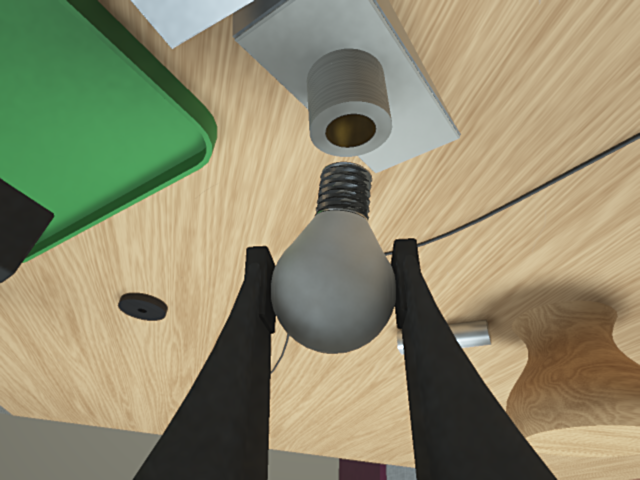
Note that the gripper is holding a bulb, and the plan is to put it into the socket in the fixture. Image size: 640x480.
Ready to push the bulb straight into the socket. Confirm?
Not yet. Swing the bulb's rear end 11° right and 3° towards the camera, pivoting on its leading end. Shift the bulb 3 mm right and 1 mm away from the camera. Then guide it straight in.
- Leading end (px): (346, 174)
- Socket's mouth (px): (350, 131)
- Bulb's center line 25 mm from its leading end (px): (338, 247)
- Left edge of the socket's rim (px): (325, 134)
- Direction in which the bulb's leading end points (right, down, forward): [0.12, -0.92, 0.36]
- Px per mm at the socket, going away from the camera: 1.9
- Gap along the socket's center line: 18 mm
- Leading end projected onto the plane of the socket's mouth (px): (342, 130)
